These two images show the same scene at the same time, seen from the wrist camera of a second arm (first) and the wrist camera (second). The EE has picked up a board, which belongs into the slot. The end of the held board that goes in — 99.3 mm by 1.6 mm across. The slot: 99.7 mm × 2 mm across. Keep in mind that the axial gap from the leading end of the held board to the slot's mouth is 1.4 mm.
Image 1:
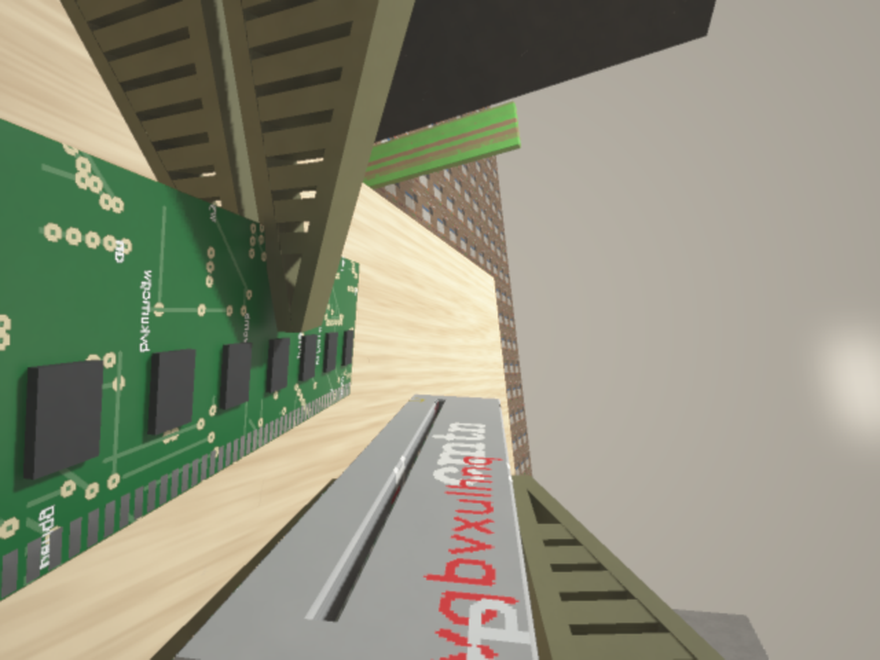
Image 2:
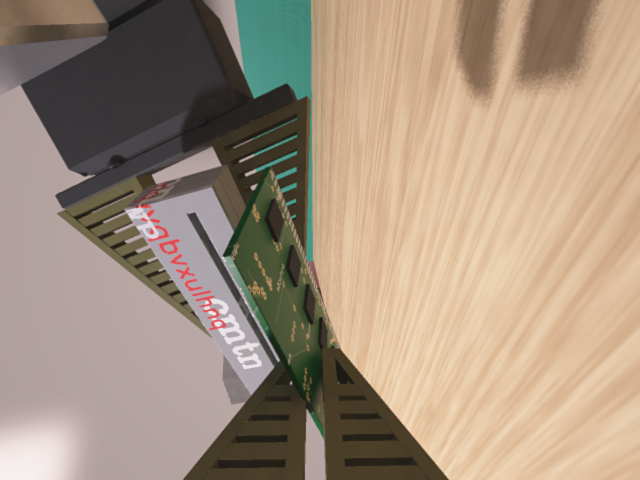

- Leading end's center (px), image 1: [265, 442]
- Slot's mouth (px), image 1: [415, 446]
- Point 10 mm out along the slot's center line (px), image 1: [416, 396]
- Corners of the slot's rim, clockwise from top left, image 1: [437, 400], [443, 400], [342, 601], [321, 599]
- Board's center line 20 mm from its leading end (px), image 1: [272, 335]
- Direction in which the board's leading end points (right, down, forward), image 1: [-0.08, 1.00, 0.04]
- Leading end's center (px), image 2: [320, 301]
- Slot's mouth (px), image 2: [256, 328]
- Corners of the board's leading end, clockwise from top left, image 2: [269, 176], [275, 174], [353, 380], [349, 381]
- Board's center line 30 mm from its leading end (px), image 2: [315, 382]
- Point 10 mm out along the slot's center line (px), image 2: [251, 351]
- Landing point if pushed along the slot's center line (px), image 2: [320, 298]
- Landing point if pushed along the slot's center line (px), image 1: [265, 450]

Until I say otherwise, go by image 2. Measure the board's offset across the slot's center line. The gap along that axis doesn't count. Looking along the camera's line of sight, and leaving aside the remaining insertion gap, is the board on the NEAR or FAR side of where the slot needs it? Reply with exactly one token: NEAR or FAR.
NEAR

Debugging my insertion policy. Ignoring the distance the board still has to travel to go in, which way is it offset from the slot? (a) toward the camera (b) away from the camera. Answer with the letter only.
a

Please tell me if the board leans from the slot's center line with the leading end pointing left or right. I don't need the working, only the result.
Right

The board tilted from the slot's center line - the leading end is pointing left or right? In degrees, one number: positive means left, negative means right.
-3

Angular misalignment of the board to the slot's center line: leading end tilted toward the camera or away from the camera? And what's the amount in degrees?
Toward, 1 deg

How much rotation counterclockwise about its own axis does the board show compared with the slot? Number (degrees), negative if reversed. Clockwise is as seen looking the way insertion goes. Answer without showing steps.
0

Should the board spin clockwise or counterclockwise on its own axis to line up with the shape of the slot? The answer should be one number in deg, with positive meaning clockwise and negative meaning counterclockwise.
0

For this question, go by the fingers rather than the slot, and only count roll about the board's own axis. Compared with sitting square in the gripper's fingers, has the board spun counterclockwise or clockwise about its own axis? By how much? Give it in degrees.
Counterclockwise, 16 deg

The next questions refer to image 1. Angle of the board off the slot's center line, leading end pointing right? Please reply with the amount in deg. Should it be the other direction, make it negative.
-3

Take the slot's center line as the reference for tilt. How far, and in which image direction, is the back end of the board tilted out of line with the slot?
3° to the right

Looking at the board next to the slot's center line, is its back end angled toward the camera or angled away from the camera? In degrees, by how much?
Toward, 1 deg
